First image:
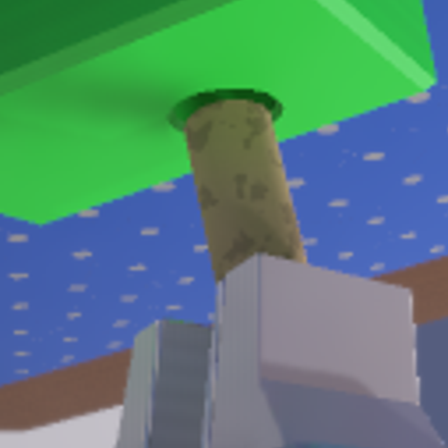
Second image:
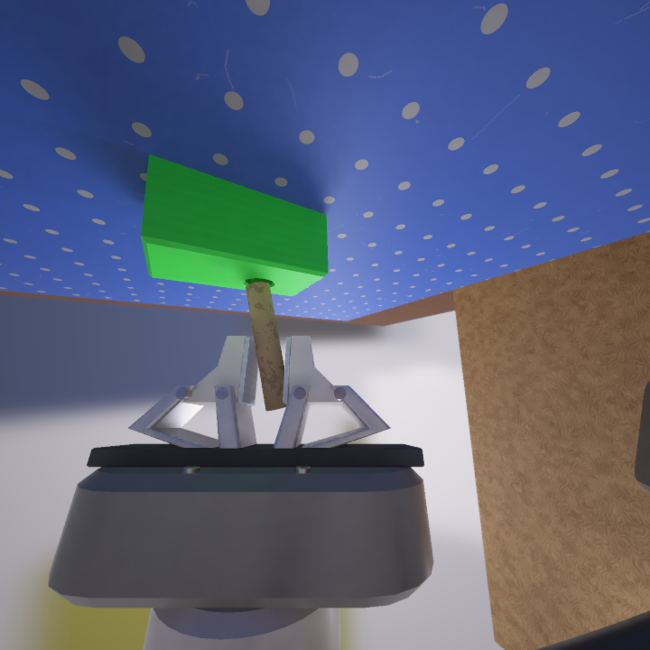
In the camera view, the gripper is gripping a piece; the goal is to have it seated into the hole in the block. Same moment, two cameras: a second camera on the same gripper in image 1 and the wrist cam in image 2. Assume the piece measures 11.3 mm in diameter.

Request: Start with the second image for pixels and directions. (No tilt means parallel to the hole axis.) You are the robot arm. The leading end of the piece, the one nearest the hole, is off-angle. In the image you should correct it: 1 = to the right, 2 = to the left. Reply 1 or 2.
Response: 1
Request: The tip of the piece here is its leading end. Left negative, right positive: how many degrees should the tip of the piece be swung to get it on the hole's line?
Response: 10°
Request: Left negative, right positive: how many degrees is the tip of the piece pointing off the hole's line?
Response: -10°
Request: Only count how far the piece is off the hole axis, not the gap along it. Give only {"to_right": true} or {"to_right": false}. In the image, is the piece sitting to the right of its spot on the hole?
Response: {"to_right": false}
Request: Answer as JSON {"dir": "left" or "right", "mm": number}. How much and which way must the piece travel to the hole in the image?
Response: {"dir": "right", "mm": 0.7}
